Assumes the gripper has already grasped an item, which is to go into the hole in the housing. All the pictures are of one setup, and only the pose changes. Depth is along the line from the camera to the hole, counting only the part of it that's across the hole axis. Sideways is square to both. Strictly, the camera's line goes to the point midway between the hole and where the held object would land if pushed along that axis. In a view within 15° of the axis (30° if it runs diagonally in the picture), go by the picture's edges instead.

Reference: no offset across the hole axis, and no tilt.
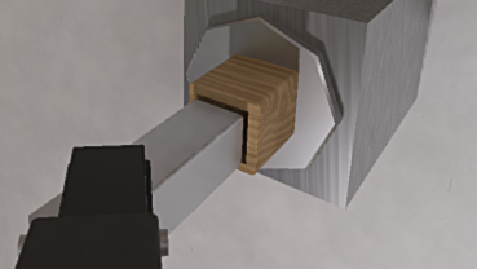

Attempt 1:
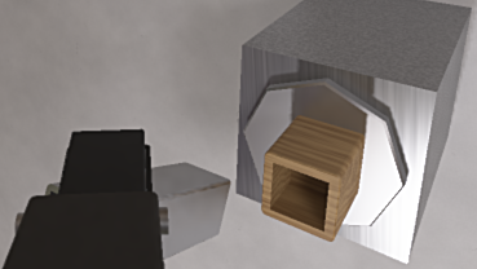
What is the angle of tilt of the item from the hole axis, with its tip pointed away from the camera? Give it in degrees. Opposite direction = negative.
24
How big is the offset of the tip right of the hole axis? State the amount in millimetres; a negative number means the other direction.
-25.8
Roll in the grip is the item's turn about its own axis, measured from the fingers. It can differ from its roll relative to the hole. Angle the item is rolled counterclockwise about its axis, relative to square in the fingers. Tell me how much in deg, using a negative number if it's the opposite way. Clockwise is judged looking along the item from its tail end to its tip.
0
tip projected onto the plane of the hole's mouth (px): (228, 167)

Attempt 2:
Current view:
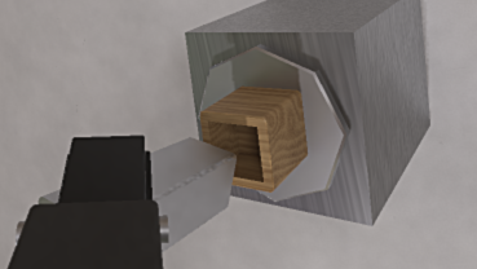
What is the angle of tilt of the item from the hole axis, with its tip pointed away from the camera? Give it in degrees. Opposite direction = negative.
10
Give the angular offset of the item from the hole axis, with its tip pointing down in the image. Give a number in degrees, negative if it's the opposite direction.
6
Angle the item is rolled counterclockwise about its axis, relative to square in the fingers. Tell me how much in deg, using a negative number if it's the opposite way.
0
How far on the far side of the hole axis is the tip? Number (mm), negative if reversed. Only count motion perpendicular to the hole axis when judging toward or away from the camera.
6.1
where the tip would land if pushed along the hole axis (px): (224, 158)

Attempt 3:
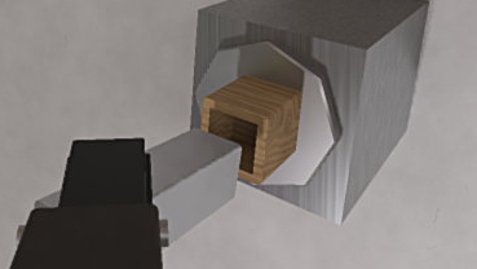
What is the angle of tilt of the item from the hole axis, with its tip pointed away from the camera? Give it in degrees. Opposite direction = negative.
5
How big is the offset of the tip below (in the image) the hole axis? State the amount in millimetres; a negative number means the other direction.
2.4
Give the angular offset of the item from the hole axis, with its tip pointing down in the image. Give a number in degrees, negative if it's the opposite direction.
4
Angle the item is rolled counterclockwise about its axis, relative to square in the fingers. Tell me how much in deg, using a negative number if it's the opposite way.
0
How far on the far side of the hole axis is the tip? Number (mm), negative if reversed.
-2.0
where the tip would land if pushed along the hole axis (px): (238, 143)

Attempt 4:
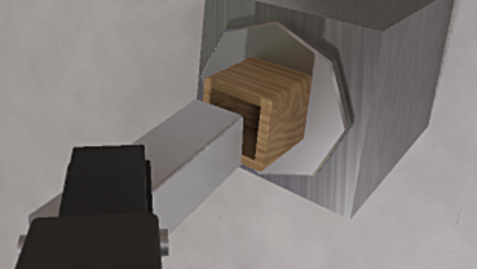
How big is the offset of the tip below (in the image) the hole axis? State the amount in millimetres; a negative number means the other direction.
-0.2
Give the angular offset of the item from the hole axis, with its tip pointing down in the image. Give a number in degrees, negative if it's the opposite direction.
-6
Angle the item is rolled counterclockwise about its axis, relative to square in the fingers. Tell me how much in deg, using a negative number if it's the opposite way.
0
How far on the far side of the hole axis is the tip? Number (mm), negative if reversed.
0.2
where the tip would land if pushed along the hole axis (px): (232, 123)

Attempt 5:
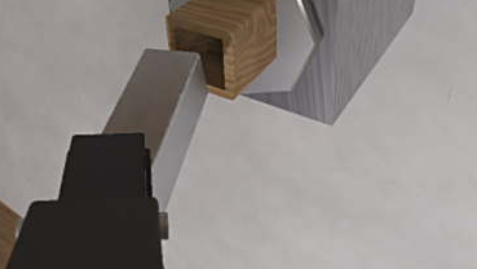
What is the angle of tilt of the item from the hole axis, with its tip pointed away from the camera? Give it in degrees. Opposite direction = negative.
2
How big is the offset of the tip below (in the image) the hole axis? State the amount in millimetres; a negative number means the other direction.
-1.2
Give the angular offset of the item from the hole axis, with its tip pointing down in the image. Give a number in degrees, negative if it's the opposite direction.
-21
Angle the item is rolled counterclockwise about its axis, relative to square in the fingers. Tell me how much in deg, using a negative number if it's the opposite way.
4
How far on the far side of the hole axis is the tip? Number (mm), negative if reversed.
1.5
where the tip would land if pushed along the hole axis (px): (194, 57)

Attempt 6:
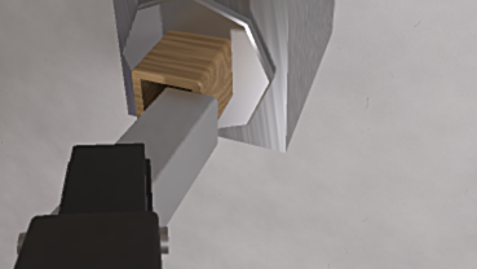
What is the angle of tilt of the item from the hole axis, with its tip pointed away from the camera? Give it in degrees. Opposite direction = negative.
5
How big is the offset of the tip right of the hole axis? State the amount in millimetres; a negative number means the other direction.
8.7
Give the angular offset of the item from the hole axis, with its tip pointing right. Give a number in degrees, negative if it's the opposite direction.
3
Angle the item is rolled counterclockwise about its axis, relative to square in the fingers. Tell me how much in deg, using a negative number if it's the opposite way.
1
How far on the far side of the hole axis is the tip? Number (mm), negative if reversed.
-5.7
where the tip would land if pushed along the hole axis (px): (193, 112)

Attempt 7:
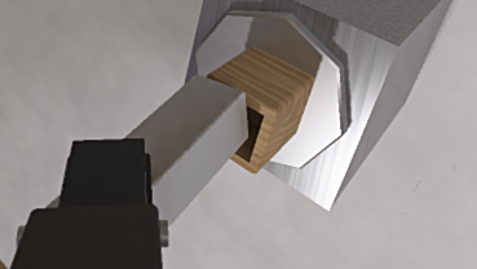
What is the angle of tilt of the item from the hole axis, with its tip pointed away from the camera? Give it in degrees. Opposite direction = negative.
-10
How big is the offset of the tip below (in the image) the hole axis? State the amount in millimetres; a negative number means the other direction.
-6.7
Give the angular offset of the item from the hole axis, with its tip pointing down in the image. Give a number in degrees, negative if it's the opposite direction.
-6
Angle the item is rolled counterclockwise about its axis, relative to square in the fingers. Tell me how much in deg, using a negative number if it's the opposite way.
0
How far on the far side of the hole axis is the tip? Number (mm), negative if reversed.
-6.0
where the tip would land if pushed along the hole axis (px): (229, 100)
